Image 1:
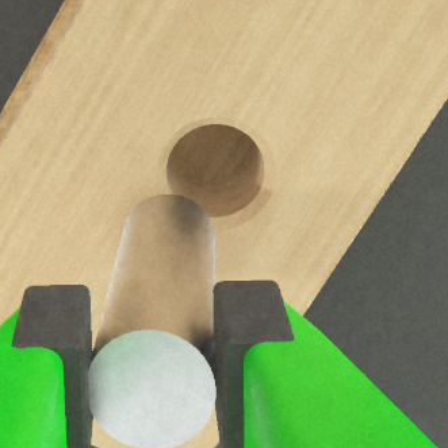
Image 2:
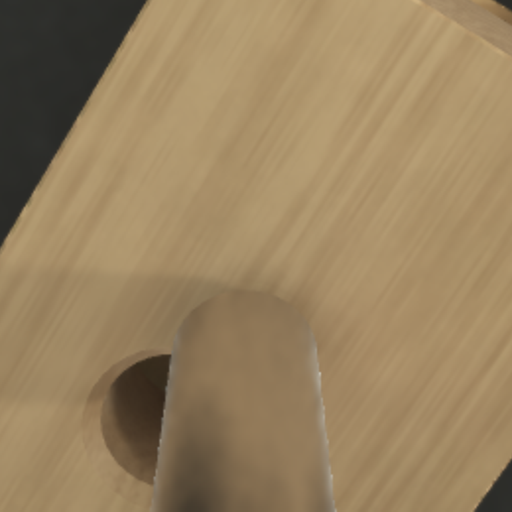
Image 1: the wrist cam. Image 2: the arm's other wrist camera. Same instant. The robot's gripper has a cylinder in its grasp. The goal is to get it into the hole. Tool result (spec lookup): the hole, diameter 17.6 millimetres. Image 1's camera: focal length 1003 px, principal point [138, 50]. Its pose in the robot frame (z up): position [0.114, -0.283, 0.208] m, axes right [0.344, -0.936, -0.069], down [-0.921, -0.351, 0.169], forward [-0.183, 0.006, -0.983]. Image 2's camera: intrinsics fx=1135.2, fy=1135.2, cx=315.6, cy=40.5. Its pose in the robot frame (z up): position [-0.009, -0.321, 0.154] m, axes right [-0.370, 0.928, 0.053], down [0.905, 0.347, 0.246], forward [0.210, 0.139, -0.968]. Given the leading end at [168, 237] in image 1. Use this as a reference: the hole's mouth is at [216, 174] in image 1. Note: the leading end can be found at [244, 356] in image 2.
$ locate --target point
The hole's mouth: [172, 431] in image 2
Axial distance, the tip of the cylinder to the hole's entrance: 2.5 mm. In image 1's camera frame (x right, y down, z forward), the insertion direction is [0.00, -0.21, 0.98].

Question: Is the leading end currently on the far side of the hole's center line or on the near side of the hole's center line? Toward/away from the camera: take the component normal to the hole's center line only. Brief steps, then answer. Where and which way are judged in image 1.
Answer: Image 1: leading end at [168, 237], hole at [216, 174]
Image 2: leading end at [244, 356], hole at [172, 431]
Let g be the gap along the axis, d the offset away from image 1's camera, and s the offset to the right in image 1
s ≈ -9.9 mm
In image 1 it looks 9.1 mm out along the axis: 0.33 g + 0.94 d + 0.08 s = 9.1
In image 2 it looks -9.4 mm out along the axis: 0.53 g - 0.79 d + 0.31 s = -9.4
Solving: g = 2.5 mm, d = 9.7 mm
So: far side

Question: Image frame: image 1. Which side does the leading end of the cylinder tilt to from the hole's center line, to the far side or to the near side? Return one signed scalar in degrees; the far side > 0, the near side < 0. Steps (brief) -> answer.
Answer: If it were straight, the cylinder would be seen about 23° from end-on
It's seen about 21° from end-on
Its back end leans 23 - 21 = 2° to the near side, so its leading end points to the far side
So: 2

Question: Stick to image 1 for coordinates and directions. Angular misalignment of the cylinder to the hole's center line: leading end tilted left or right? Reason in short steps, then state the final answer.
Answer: Leading end at [168, 237]
50 mm back along its center line: [151, 378]
If it were straight, that would be at [179, 390]
The difference has a component of 25.9 px left
At about 7.81 px/mm, that's 25.9 / 7.81 = 3.3 mm
Its back end leans asin(3.3 / 50) = 4° that way, so its leading end points right
So: right

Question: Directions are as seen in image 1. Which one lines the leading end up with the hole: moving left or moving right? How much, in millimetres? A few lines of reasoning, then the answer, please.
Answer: Leading end at [168, 237], hole at [216, 174]
Gap along the axis ≈ 2.5 mm
Pushed straight in, it lands at [168, 232]
Its miss has a component of 55.5 px left
Scale that way ≈ 5.62 px/mm
Offset = 55.5 / 5.62 = 9.9 mm
So: 9.9 mm right
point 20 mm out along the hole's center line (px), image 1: [225, 216]
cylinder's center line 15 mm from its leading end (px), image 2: [243, 433]
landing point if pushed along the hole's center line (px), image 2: [246, 346]
